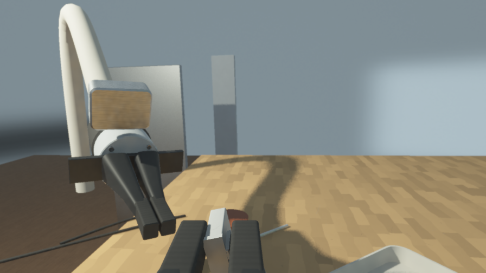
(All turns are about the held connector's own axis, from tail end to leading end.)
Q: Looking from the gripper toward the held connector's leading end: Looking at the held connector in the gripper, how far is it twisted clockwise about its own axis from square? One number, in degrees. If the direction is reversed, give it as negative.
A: -12
